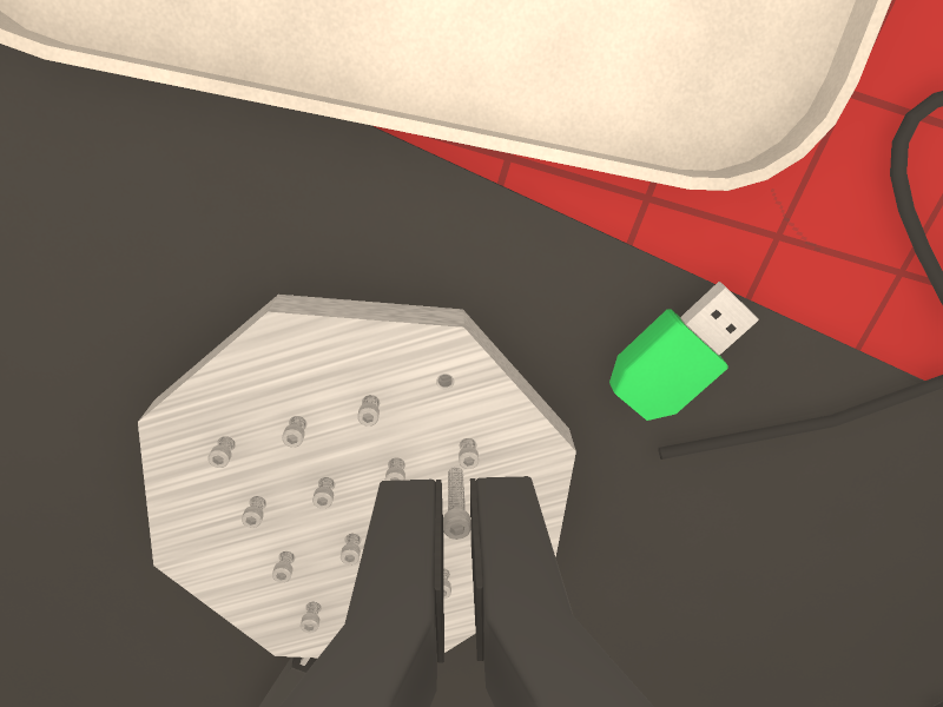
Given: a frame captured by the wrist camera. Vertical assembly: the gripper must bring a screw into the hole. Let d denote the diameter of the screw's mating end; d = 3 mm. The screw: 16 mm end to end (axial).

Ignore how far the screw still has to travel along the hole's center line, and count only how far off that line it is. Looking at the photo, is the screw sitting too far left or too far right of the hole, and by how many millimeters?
Too far right, 1.8 mm
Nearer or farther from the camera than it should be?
farther
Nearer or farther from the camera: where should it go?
nearer
